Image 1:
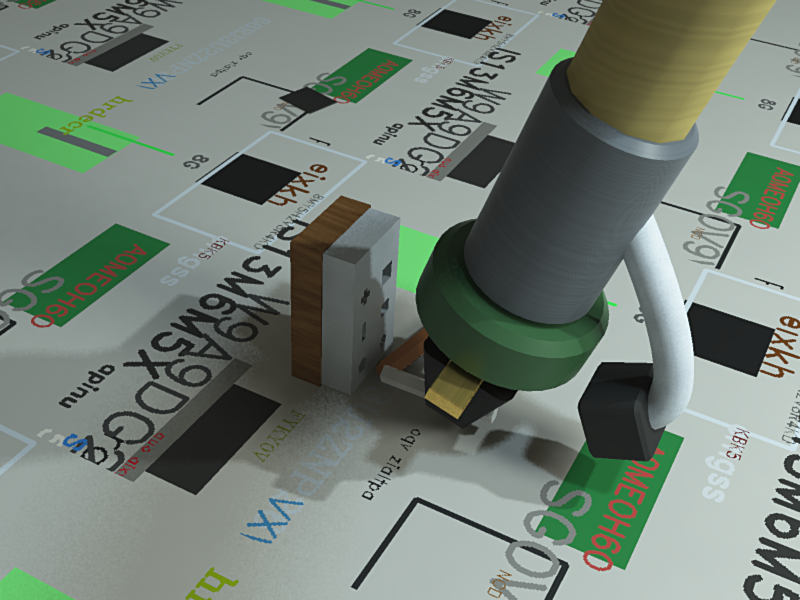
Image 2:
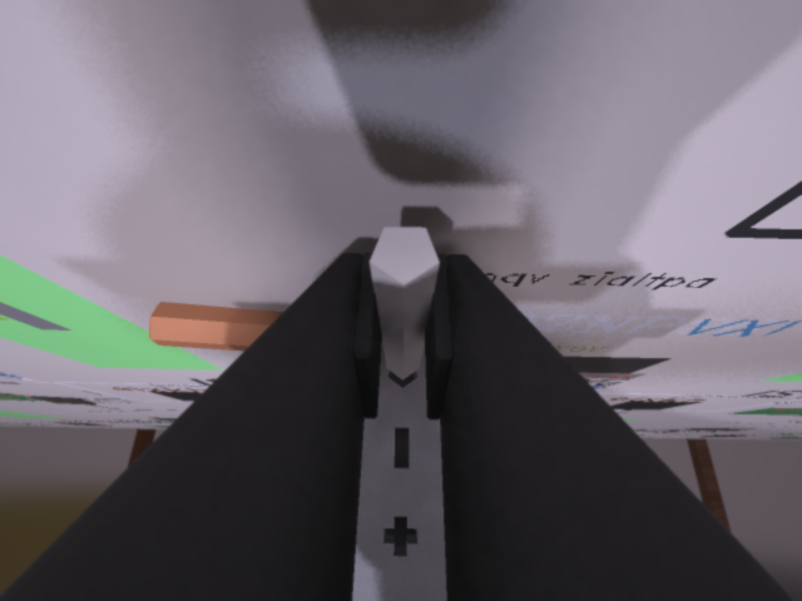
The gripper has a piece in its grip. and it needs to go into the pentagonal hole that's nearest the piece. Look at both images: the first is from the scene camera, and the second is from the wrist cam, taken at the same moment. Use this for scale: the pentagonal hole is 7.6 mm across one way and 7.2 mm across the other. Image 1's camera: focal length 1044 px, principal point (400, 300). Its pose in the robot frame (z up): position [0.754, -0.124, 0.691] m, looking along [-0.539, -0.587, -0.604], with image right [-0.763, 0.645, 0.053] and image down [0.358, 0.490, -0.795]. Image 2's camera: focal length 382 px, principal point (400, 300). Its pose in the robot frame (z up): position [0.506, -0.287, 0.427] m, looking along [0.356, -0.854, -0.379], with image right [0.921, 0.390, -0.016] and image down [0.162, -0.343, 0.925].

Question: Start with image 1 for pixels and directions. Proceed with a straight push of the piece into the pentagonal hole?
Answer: Yes. It's lined up and straight, so slide it straight in.
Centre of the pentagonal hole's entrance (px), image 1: (362, 364)
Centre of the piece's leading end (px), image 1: (383, 372)
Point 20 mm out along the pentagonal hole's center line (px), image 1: (405, 380)
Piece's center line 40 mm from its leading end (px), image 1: (472, 406)
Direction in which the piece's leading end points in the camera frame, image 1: [-0.89, -0.32, 0.32]
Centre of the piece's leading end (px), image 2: (403, 362)
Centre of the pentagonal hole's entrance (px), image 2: (402, 371)
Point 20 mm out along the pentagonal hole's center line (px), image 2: (403, 351)
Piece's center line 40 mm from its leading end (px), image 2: (404, 289)
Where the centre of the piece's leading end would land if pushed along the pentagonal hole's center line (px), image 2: (402, 372)
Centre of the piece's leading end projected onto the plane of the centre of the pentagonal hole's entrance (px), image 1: (362, 364)
